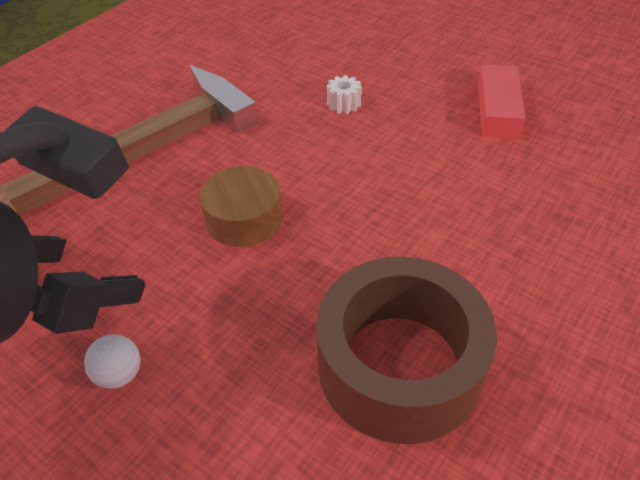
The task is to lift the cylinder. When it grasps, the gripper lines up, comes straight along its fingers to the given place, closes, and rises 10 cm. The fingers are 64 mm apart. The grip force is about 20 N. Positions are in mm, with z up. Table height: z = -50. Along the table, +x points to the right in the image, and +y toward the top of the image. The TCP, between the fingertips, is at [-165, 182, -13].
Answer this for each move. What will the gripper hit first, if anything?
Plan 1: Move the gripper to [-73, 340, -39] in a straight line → The cylinder
